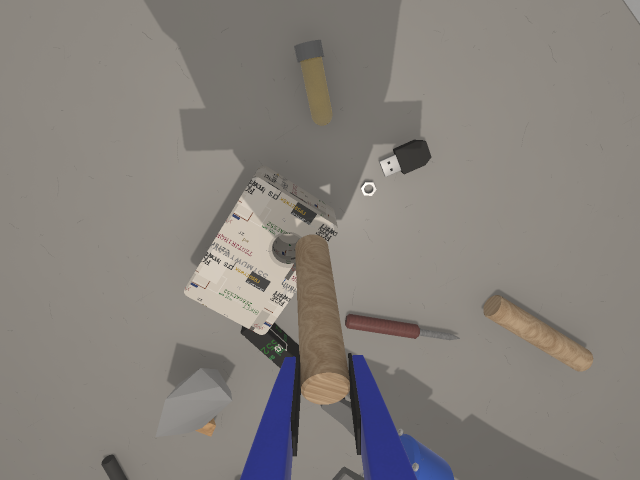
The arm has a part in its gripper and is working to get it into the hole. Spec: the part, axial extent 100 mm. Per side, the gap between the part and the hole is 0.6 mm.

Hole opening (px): [288, 250]
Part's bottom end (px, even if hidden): [311, 247]
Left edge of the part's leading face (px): [297, 246]
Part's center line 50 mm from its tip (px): [317, 304]
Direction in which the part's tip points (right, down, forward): [-0.07, -0.55, 0.83]
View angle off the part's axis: 36°
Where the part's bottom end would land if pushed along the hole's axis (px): [311, 238]

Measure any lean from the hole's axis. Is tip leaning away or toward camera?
toward

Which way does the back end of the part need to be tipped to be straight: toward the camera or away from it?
The back end needs to be tipped toward the camera.

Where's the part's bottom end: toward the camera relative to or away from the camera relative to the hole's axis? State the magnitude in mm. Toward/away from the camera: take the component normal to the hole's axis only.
Toward, 8.9 mm
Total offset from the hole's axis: 17.2 mm
